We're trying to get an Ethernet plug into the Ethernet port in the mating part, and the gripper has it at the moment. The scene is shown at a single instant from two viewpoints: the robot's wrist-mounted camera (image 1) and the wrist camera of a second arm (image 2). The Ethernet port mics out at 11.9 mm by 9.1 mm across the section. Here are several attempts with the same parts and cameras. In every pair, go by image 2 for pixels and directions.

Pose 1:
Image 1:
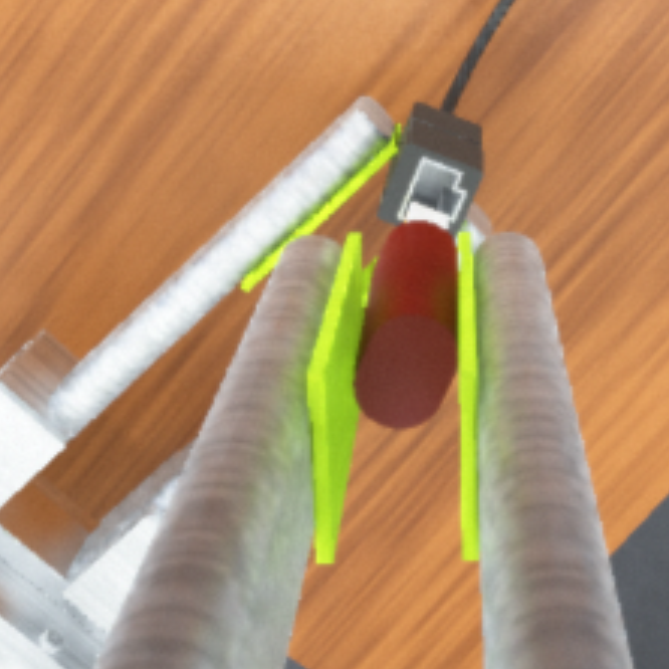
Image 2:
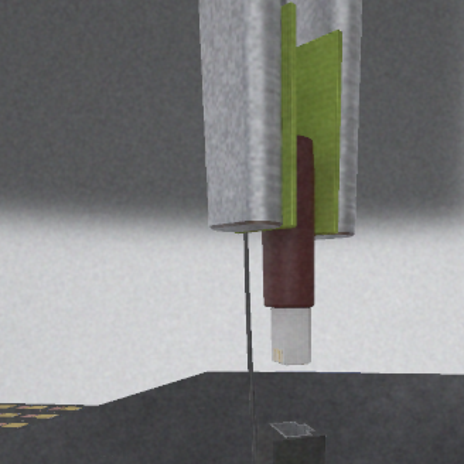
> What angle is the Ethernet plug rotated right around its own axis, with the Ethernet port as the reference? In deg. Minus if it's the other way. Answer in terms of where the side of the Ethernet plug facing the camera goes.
-2
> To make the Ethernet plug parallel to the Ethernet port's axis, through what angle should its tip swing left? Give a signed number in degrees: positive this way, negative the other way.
2
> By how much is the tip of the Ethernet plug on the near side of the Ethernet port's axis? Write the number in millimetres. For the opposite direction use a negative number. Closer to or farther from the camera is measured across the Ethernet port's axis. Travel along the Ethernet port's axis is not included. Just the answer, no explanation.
1.4
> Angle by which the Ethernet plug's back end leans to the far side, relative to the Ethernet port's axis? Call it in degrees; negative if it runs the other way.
4
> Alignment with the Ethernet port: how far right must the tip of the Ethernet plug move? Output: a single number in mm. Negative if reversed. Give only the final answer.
0.6

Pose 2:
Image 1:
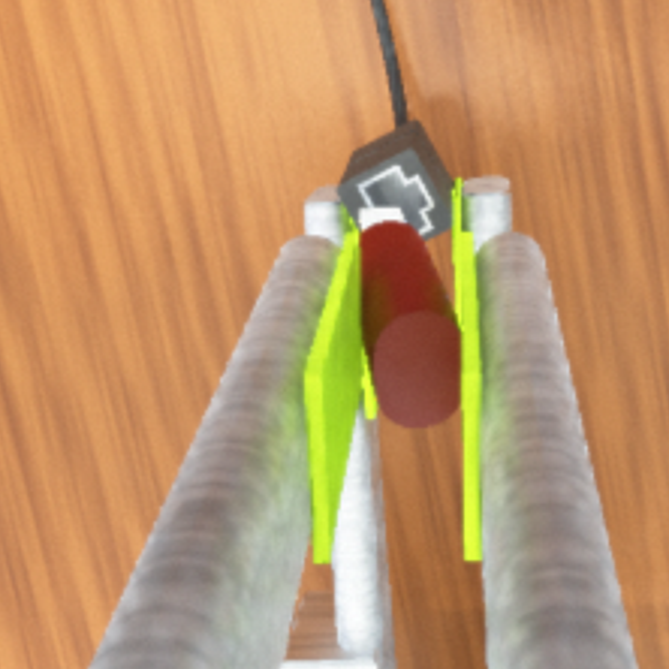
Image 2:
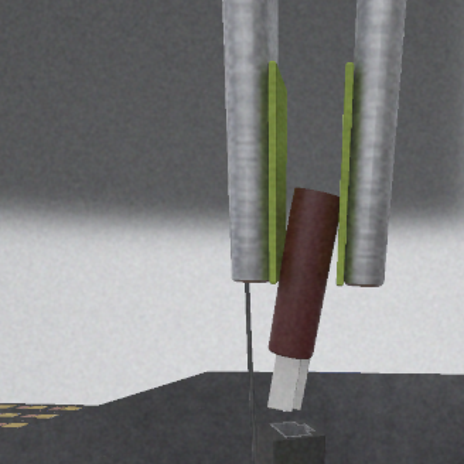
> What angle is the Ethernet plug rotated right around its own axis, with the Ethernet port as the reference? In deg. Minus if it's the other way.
-27
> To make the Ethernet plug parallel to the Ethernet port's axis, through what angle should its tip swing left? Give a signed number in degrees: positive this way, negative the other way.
-9
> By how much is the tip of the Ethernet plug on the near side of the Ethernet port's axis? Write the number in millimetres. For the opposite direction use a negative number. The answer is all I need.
3.4
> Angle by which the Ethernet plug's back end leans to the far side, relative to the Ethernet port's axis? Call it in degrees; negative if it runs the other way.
-2
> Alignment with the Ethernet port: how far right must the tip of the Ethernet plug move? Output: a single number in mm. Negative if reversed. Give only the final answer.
2.6

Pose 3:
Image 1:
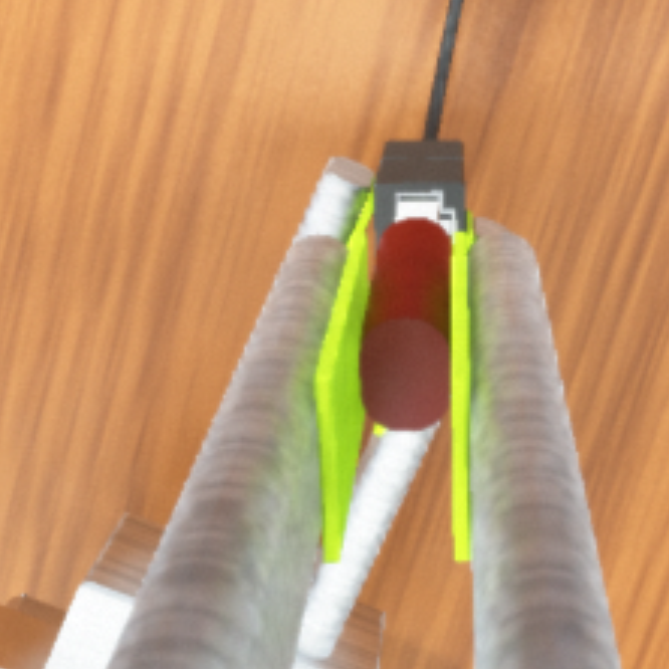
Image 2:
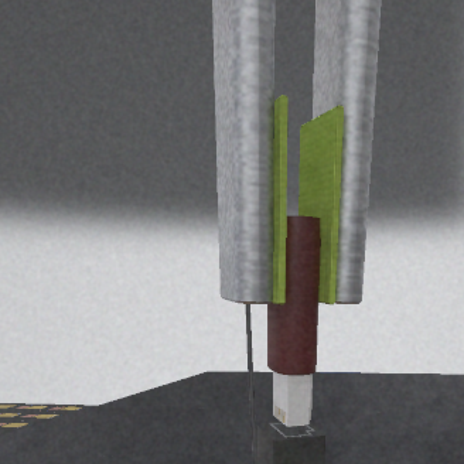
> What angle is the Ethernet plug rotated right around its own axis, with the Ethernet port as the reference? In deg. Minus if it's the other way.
0
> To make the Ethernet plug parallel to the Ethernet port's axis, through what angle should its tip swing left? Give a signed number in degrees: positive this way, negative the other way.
0
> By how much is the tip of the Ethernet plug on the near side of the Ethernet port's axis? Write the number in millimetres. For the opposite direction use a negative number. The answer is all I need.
0.0
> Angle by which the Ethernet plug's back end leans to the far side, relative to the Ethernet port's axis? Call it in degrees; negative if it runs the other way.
0
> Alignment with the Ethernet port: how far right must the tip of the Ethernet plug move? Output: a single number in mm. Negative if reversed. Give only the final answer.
0.0
